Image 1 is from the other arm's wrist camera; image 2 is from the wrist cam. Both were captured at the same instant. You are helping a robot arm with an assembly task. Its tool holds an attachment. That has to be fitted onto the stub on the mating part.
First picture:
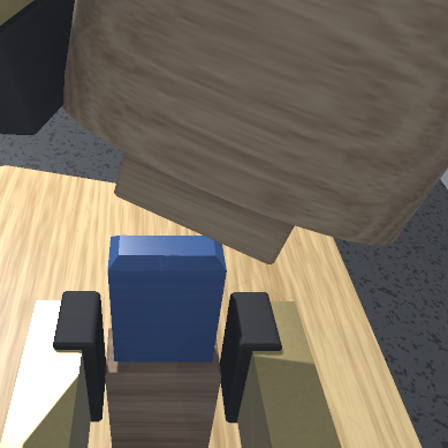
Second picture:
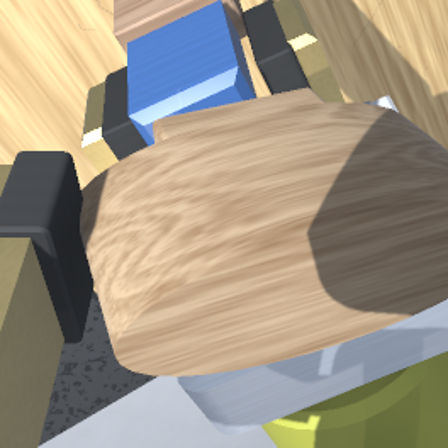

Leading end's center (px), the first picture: (203, 208)
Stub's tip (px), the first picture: (166, 245)
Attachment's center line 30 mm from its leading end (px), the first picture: (276, 24)
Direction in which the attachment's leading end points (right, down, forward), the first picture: [-0.24, 0.72, 0.65]
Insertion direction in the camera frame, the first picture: [0.00, 0.72, 0.69]
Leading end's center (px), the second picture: (237, 144)
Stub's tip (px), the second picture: (195, 117)
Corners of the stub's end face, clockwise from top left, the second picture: (143, 125), (234, 84), (247, 108), (158, 148)
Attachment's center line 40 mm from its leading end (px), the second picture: (342, 283)
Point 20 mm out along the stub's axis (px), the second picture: (206, 186)
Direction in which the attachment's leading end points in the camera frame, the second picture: [-0.37, -0.43, 0.83]
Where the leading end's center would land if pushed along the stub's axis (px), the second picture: (230, 111)
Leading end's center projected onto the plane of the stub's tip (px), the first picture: (199, 252)

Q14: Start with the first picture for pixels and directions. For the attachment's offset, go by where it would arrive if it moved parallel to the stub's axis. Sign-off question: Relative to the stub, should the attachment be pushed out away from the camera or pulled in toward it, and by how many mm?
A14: Out away from the camera, 1 mm

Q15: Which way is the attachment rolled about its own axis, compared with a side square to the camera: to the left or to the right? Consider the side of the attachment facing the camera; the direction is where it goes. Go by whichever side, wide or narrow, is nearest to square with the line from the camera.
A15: Left

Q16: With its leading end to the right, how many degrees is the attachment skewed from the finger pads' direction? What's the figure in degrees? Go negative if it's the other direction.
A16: -22

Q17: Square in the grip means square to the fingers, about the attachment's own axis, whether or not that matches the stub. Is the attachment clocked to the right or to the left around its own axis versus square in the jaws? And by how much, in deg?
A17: Right, 3 degrees

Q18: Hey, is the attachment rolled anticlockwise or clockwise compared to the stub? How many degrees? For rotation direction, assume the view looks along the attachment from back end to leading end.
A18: Clockwise, 22 degrees

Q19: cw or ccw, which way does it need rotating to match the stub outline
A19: ccw

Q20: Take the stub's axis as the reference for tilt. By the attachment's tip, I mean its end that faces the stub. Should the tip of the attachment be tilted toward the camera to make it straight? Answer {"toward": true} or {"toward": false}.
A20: {"toward": false}

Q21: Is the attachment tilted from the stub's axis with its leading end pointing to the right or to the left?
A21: Left
